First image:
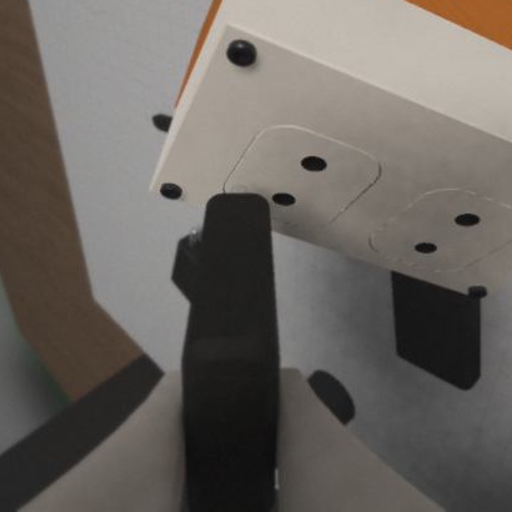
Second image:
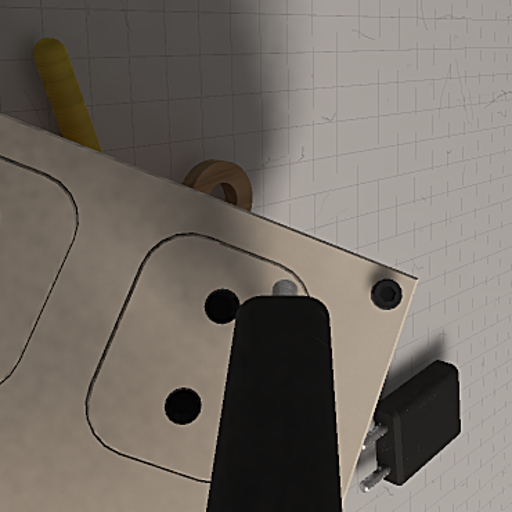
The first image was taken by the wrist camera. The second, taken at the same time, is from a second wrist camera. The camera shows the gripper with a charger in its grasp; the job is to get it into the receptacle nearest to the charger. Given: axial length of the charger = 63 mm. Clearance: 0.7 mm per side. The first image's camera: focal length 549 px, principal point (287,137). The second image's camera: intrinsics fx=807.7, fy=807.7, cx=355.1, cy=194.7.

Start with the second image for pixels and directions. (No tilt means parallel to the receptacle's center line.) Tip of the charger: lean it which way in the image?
Left
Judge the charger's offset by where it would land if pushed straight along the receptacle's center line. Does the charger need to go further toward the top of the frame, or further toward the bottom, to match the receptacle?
Further toward the bottom
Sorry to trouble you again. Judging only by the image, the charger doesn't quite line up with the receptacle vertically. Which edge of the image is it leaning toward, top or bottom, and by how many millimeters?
Top, 3.0 mm
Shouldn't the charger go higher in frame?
No
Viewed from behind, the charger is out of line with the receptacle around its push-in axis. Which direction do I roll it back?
Clockwise
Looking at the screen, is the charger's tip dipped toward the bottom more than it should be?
No
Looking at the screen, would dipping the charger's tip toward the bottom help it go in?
Yes
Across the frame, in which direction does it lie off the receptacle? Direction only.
right
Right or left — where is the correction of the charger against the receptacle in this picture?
Left
